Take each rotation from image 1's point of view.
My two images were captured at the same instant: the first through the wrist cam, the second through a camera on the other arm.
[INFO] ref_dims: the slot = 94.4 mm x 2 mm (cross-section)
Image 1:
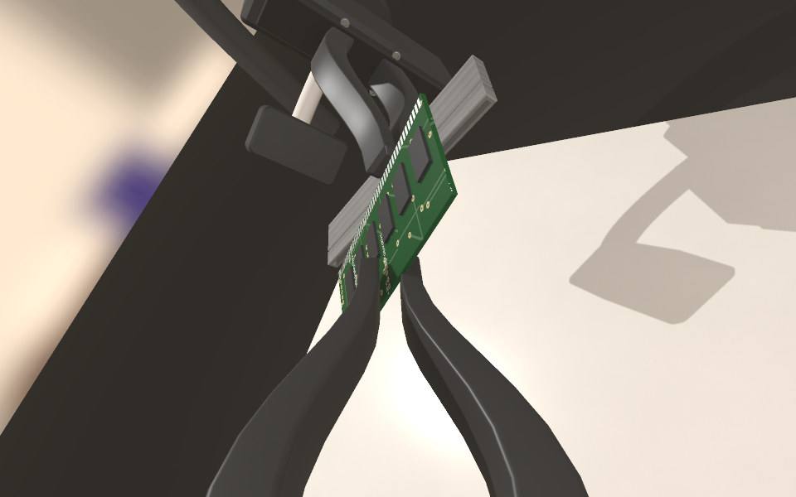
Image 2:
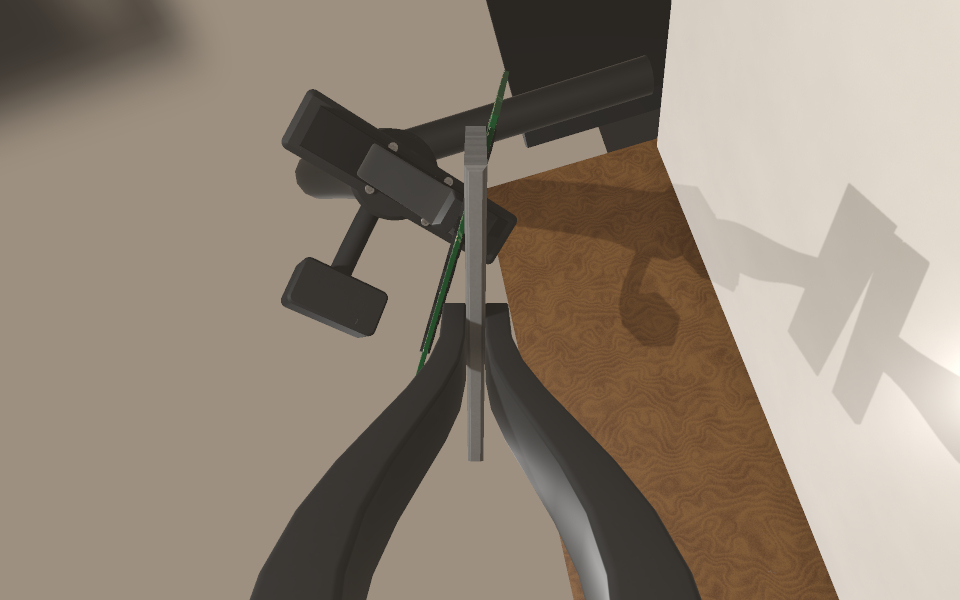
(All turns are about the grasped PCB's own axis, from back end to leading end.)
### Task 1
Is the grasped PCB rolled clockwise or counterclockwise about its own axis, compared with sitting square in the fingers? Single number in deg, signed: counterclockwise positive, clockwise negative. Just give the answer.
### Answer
-21
